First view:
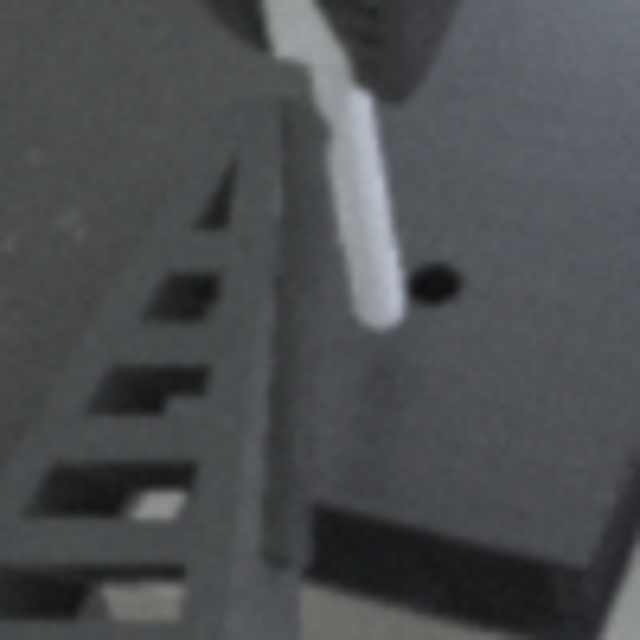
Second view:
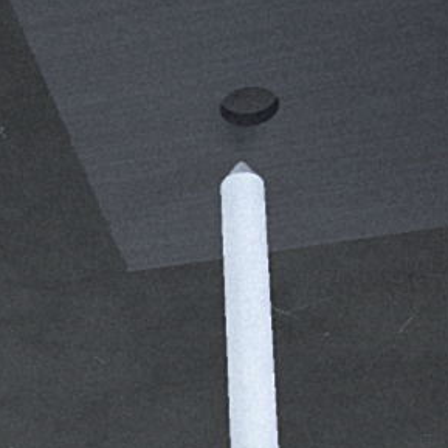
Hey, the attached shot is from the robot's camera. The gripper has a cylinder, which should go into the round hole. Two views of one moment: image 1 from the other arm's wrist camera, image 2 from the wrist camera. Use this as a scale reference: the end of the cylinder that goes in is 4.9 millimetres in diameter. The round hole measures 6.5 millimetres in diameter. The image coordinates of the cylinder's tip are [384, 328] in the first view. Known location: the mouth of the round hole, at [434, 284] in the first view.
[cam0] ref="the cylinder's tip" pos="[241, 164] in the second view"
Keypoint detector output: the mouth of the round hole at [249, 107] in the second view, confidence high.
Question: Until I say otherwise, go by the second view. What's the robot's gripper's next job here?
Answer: Move the cylinder 1 mm right and 8 mm towards the camera. Then push it straight in.
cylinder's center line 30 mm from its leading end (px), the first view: [346, 118]
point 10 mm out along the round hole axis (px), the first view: [424, 220]
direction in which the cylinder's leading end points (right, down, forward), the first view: [0.00, 0.72, 0.70]
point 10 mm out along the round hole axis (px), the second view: [254, 184]
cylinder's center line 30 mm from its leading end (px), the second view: [252, 398]
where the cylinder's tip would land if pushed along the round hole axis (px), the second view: [240, 156]
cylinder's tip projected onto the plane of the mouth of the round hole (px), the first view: [385, 335]
